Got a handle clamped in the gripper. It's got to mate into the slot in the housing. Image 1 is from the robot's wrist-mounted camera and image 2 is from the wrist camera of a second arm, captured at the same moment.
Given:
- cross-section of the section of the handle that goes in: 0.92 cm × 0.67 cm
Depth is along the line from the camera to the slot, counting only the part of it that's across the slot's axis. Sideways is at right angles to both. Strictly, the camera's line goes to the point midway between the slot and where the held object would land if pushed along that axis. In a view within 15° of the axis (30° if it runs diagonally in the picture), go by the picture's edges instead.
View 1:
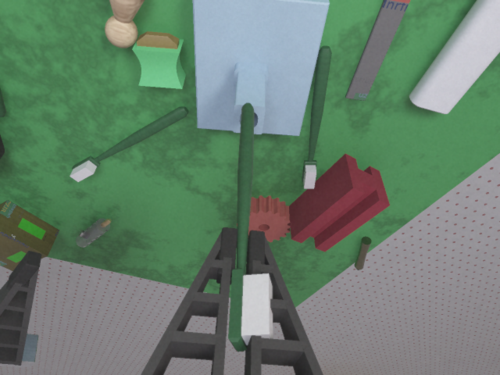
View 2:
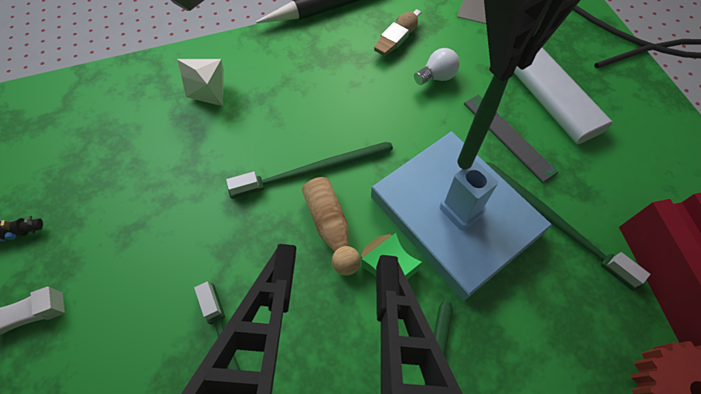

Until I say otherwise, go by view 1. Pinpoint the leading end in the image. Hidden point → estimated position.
(248, 106)
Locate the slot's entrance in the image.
(248, 120)
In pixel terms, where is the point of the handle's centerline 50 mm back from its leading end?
(245, 169)
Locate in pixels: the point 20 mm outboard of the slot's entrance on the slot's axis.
(247, 142)
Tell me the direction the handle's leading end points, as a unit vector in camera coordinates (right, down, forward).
[0.02, -0.74, 0.67]
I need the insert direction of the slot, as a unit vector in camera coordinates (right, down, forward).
[0.02, -0.74, 0.68]
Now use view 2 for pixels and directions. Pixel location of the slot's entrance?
(476, 179)
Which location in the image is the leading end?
(463, 166)
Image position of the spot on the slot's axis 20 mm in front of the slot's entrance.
(484, 161)
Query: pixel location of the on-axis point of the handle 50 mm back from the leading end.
(484, 115)
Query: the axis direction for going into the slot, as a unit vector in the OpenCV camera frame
[0.02, 0.45, 0.89]
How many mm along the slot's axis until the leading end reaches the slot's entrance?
1.9 mm
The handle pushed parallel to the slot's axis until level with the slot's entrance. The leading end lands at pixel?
(462, 167)
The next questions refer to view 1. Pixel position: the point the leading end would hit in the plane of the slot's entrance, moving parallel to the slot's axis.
(248, 104)
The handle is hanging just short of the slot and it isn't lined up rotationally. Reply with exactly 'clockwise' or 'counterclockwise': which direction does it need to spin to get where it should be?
clockwise
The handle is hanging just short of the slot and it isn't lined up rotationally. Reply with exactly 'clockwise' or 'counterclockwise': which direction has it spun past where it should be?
counterclockwise
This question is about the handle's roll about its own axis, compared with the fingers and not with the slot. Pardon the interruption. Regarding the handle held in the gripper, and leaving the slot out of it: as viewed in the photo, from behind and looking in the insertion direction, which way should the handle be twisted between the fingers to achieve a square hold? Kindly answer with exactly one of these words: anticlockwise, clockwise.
clockwise
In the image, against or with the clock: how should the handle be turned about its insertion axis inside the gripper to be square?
with the clock
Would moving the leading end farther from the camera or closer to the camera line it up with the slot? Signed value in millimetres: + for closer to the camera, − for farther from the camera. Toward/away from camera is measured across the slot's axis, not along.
-10.8
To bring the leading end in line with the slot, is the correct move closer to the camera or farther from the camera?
farther
